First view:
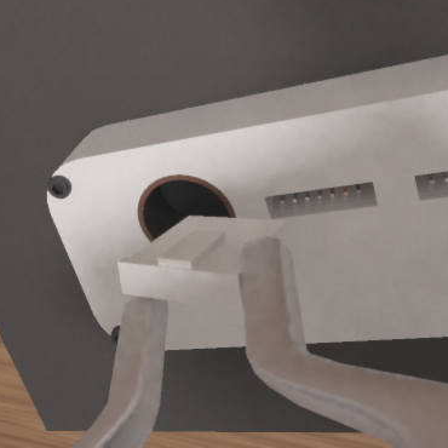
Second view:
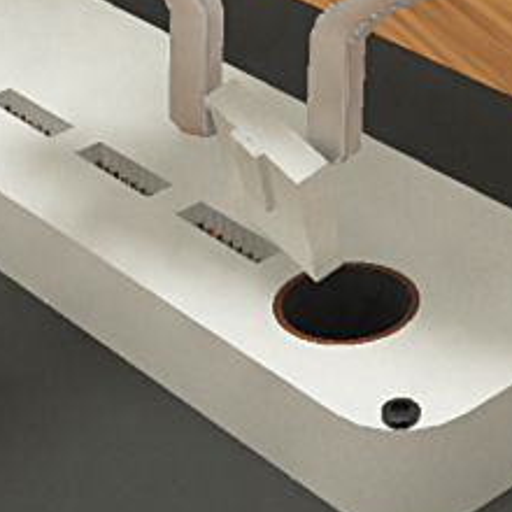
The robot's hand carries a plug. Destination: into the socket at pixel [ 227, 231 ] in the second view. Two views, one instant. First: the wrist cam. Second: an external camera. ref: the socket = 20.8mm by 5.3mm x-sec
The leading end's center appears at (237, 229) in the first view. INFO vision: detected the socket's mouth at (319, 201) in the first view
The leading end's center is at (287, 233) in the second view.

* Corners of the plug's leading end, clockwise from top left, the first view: (189, 215), (286, 219), (289, 246), (193, 238)
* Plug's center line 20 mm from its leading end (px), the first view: (188, 274)
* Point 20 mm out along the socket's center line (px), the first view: (321, 268)
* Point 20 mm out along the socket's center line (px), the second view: (216, 119)
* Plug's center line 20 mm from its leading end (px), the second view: (268, 147)
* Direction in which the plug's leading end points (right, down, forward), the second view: [0.10, 0.67, 0.73]
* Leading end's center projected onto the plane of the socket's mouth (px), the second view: (291, 271)
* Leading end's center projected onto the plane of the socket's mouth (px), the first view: (241, 210)
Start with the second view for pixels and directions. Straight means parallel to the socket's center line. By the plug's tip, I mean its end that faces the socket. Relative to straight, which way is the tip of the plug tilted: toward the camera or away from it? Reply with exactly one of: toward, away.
away
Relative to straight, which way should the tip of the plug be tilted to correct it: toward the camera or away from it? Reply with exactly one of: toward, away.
toward
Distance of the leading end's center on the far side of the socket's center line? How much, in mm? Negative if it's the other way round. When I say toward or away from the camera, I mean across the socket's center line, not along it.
-13
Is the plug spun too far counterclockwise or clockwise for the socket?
Clockwise
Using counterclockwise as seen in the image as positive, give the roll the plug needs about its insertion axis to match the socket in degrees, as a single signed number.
3.9
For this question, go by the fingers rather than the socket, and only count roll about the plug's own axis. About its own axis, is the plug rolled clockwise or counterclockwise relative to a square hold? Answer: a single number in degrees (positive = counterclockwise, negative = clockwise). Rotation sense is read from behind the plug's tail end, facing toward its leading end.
-23.9
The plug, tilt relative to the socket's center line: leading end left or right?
Right
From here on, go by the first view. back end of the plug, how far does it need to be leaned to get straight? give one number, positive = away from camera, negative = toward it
+11.0°
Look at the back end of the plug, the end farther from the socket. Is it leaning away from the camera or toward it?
Toward it
